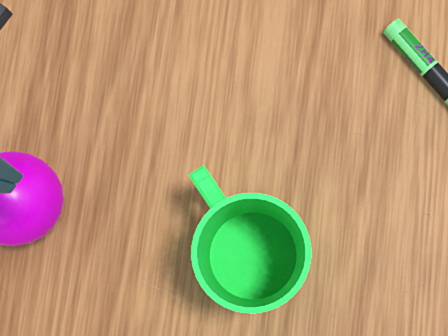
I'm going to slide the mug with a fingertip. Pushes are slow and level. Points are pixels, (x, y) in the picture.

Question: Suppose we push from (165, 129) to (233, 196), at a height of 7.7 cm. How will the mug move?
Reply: It slides, and turns clockwise by about 10° (seen from above).
